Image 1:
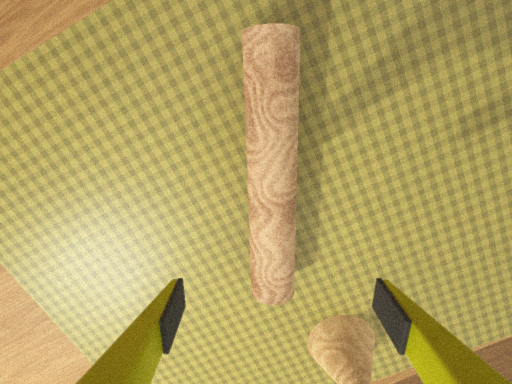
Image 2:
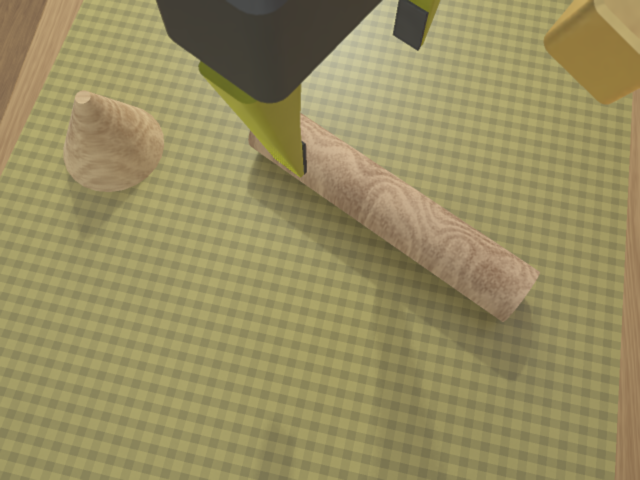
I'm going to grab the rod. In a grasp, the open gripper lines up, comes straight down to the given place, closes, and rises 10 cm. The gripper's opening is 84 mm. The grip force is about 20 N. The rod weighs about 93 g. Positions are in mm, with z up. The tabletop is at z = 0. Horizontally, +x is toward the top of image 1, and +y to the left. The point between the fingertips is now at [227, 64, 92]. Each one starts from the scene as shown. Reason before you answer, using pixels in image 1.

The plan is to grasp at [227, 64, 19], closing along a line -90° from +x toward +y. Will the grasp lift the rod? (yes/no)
Open fingertips: [211, 222] and [330, 222]
Their height above the table: 19 mm
Way in: clear.
The fingers overlap it by 15 mm from their tips.
Width at the pads: 32 mm
Once gripped, the pads press on it about 5° from head-on.
Weight: about 93 g
Center of mass: [271, 180], 31 mm horizontally from the middle of where it's gripped
The pads can hold that.
Answer: yes

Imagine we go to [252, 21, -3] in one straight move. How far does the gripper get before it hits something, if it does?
Path of the gripper's tip: [279, 292] to [326, 179]
Height above the table: 92 mm to -3 mm
After 74 mm, a finger hits the rod at [252, 192].
Answer: About 74 mm
